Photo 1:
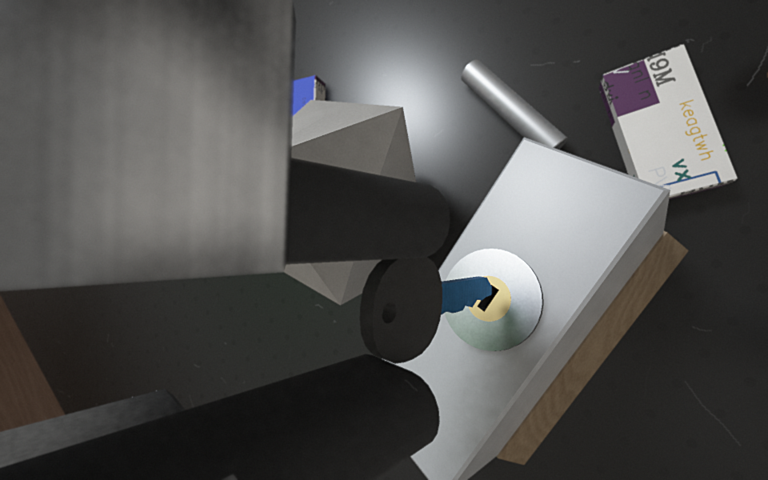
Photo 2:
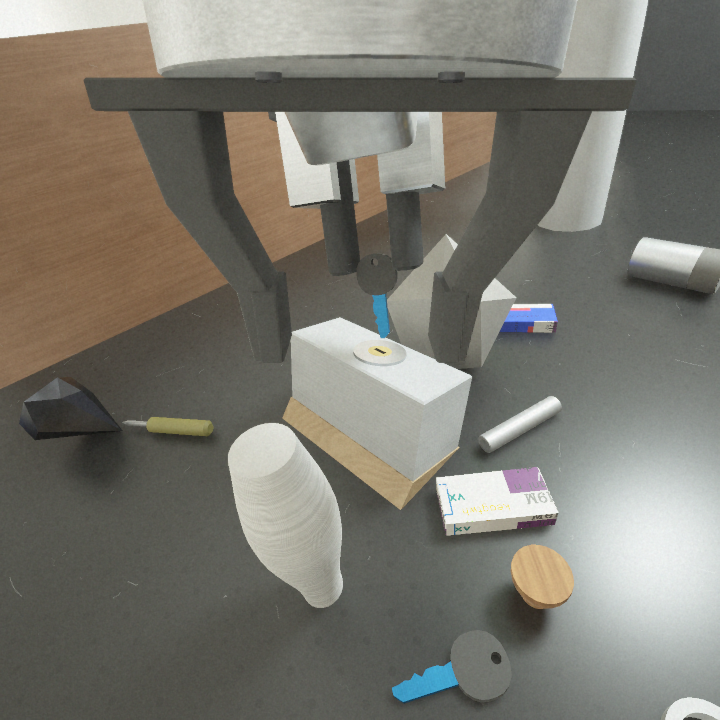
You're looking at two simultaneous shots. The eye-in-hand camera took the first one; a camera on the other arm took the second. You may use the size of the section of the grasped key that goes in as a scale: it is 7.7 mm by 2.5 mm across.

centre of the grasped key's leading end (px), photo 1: (487, 289)
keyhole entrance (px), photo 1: (488, 298)
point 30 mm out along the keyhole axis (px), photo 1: (442, 288)
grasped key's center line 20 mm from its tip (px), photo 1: (446, 298)
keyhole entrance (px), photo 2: (379, 351)
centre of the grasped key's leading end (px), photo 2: (383, 338)
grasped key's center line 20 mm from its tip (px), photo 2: (379, 302)
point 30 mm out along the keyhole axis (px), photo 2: (384, 301)
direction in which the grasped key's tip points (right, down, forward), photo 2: [0.11, 0.95, 0.30]
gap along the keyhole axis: 9.9 mm
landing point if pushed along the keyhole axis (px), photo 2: (381, 353)
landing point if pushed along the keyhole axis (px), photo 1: (499, 293)
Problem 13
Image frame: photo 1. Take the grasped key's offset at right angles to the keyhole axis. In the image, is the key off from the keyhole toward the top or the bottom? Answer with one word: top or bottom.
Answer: top
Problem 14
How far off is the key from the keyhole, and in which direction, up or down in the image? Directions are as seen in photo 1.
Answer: 2.3 mm up
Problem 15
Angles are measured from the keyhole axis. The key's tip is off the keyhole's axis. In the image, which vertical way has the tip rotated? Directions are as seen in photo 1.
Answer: Up
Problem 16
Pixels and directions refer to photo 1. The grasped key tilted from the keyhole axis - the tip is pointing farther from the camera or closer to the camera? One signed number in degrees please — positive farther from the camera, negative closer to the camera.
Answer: -6
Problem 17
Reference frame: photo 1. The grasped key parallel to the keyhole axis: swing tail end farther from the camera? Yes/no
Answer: no
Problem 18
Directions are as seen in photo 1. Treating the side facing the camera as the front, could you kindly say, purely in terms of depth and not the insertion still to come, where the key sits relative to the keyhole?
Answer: In front of it
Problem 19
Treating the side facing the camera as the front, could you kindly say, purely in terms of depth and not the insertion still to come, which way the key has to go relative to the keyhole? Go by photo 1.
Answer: Toward the back
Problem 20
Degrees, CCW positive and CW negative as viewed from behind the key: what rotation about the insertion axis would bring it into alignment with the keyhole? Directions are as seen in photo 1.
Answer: -26°
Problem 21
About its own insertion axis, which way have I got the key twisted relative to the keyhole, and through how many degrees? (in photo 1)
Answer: Counterclockwise, through 26 degrees.
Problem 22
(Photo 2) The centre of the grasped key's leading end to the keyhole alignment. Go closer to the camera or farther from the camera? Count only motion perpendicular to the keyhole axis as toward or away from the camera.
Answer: farther
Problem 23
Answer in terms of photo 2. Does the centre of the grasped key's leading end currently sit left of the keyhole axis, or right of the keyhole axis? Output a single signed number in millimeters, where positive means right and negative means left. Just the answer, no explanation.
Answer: 1.2
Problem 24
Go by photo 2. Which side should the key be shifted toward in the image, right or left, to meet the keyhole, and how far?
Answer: Left, 1.2 mm
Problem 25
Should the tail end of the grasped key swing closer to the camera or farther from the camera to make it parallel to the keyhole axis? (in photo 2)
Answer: closer
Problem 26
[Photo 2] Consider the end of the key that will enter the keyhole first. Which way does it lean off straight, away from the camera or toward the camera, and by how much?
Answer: Toward the camera, 9°
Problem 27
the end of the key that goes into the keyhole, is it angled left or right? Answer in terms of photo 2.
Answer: right
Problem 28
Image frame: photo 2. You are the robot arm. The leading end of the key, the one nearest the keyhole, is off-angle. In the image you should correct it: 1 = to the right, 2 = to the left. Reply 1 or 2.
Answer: 2
